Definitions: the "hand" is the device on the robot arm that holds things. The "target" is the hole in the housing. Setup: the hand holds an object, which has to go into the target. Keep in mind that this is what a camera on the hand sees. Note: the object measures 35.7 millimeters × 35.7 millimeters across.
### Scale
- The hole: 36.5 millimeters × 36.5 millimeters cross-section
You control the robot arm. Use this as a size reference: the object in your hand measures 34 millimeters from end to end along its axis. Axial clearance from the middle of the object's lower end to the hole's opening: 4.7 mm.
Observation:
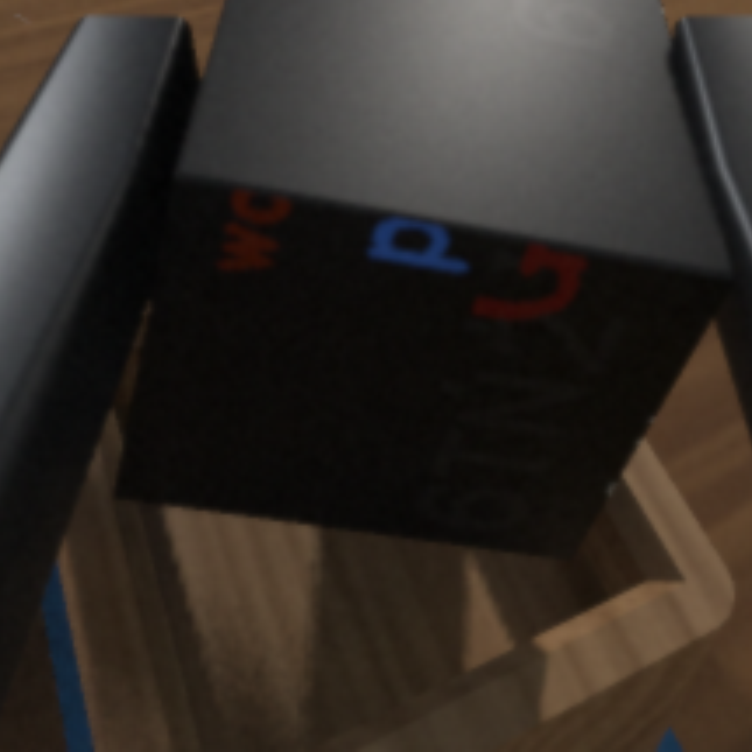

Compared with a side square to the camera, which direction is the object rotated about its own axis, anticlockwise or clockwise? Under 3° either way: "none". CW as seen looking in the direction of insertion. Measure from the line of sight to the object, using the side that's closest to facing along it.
Anticlockwise
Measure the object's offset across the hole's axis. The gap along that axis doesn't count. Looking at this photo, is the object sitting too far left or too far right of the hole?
It's sitting too far left.
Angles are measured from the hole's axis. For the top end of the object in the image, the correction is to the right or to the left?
left
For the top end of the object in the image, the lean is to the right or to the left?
right
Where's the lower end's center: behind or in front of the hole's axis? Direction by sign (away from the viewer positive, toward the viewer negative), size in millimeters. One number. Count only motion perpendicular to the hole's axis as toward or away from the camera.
8
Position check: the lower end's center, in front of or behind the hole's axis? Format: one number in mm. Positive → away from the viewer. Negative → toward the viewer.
8
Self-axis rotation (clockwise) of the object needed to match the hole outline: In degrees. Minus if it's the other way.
-26
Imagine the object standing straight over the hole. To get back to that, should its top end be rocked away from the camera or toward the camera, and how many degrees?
Toward the camera, 2 degrees.
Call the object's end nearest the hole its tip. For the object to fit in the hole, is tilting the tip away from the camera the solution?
Yes
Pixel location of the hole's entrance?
[362, 451]
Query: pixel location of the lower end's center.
[363, 335]
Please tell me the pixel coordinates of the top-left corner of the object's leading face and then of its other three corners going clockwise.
[201, 157], [539, 220], [569, 563], [111, 500]
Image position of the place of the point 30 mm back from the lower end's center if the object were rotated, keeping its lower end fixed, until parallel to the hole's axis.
[396, 88]
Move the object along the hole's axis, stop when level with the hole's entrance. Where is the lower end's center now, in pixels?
[358, 367]
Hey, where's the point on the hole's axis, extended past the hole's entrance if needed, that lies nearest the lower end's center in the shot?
[367, 419]
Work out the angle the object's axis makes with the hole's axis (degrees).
8°
